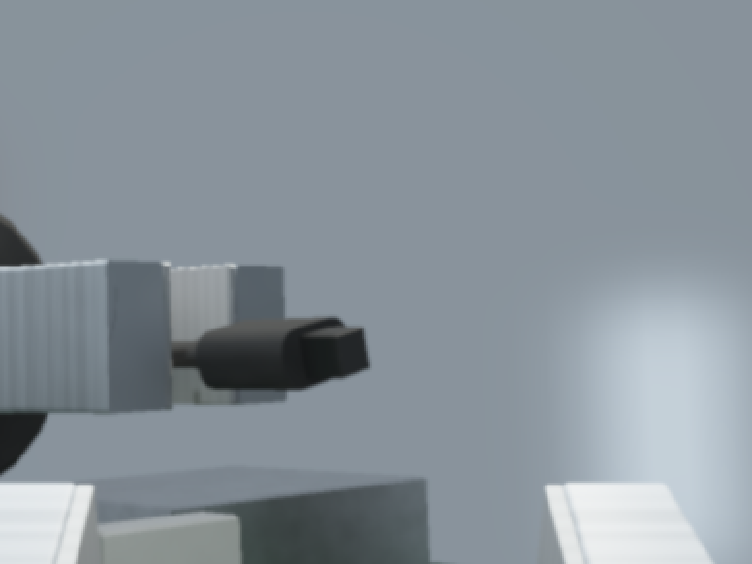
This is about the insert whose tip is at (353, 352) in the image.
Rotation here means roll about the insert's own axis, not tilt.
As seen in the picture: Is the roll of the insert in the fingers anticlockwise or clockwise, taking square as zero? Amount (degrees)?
12° anticlockwise
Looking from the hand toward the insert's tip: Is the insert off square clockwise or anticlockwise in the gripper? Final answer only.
clockwise
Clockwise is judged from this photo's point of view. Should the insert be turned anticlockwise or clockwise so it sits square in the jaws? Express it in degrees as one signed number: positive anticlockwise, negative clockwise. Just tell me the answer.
-12
